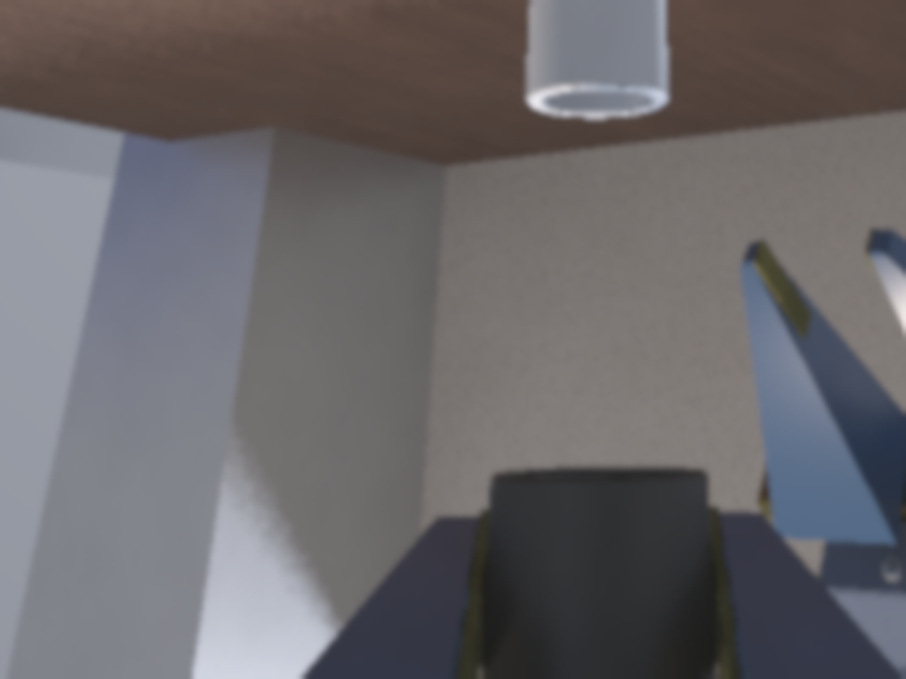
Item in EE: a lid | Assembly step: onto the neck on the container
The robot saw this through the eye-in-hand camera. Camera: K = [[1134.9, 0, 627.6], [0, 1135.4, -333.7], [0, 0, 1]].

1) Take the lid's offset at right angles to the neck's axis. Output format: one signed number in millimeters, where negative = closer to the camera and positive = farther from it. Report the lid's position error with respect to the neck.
6.3

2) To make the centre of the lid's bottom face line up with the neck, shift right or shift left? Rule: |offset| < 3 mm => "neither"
neither

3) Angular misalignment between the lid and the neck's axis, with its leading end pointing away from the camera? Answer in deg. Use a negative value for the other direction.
0
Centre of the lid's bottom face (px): (599, 471)
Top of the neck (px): (597, 102)
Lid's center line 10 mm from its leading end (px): (599, 614)
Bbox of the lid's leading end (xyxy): [490, 466, 707, 478]
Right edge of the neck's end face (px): (667, 101)
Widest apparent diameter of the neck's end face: 140 px
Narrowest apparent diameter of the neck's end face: 31 px
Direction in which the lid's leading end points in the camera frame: [-0.01, -0.84, 0.54]
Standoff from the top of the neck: 3.05 cm
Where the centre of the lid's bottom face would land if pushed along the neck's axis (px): (600, 115)
